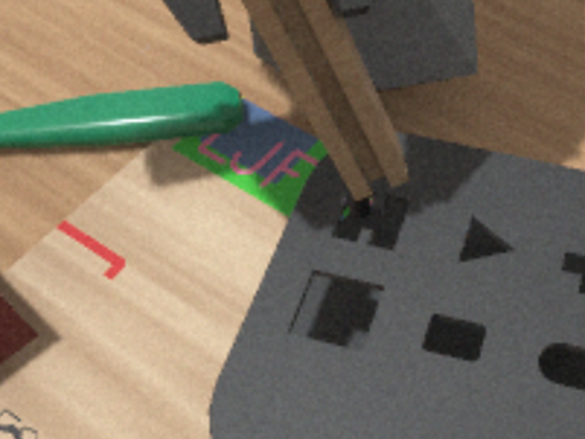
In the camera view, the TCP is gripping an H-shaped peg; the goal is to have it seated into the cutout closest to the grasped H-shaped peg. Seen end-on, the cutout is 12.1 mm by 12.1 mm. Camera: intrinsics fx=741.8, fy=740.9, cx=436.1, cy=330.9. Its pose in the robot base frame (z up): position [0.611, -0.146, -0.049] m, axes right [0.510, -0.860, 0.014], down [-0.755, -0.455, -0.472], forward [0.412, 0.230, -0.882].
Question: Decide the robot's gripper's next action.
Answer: Tilt the H-shaped peg's tail end 16.9 degrees to the right and 6.3 degrees nearer to the camera, pivoting on its bottom. Roll it 27.5 degrees clockwise, as seen from its tail end. Shift the H-shaped peg 2.0 mm to the left and 4.9 mm nearer to the camera. Then push it straight in.
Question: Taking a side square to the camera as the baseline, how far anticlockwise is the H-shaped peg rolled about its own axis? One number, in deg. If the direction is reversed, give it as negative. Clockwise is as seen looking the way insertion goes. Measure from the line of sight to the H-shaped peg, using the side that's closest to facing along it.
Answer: -9.6
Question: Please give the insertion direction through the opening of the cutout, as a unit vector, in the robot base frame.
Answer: [0.00, 0.00, -1.00]
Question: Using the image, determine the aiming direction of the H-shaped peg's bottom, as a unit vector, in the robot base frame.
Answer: [0.09, -0.30, -0.95]
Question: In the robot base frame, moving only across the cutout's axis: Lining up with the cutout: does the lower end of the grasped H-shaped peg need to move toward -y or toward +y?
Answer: -y
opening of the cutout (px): (371, 217)
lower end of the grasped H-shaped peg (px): (378, 171)
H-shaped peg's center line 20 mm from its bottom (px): (335, 88)
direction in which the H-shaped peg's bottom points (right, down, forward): [0.29, 0.51, 0.81]
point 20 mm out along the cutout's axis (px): (364, 145)
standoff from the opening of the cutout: 7.5 mm
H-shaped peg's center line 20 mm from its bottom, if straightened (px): (371, 90)
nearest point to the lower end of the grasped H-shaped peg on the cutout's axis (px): (369, 192)
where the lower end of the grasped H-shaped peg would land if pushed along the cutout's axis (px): (380, 196)
